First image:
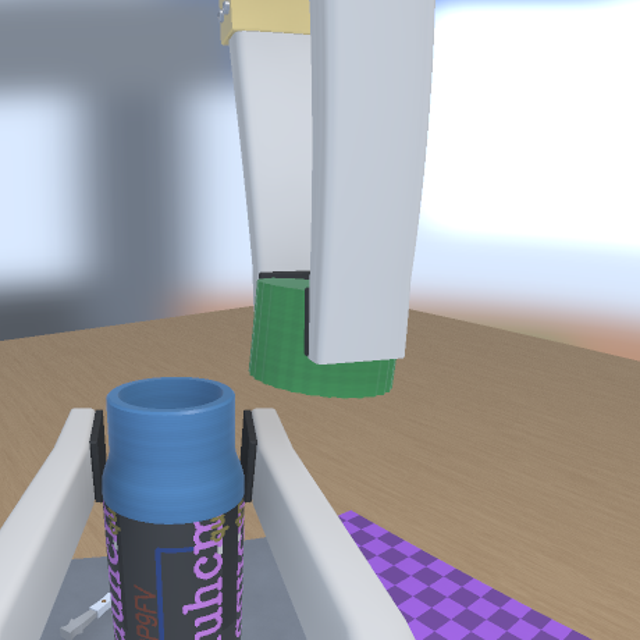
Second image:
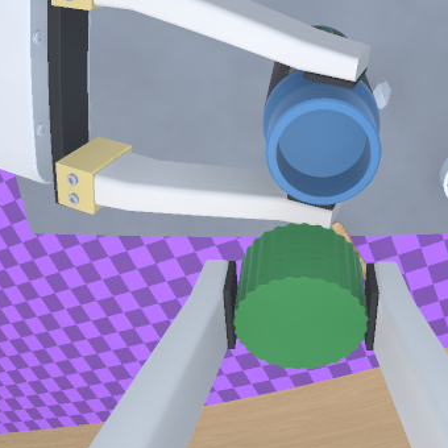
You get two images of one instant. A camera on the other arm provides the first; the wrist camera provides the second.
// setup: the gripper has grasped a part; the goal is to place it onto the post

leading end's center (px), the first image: (320, 378)
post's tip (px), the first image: (170, 392)
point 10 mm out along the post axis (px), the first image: (169, 353)
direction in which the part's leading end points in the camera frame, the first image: [-0.07, 0.99, 0.13]
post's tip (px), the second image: (323, 154)
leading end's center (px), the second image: (301, 271)
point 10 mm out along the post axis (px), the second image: (324, 169)
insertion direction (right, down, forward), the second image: [-0.01, -0.40, 0.92]
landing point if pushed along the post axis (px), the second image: (301, 266)
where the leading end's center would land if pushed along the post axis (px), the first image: (320, 388)
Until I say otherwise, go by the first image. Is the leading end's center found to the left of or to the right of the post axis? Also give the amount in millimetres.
right, 37.8 mm
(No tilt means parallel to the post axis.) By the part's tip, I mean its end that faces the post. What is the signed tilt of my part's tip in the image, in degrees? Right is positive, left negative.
-6°
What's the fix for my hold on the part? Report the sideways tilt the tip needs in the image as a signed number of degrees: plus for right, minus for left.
6°
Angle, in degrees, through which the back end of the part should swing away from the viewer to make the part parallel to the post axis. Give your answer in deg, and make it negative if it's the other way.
-1
